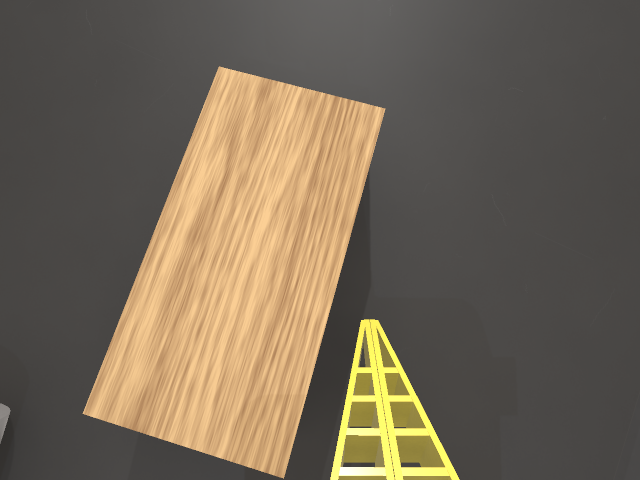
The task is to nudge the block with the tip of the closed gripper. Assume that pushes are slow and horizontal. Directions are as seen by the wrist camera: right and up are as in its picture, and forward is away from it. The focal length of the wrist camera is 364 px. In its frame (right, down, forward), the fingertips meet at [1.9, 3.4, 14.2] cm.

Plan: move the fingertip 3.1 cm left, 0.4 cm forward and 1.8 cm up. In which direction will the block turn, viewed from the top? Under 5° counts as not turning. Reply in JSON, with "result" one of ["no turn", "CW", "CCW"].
{"result": "no turn"}
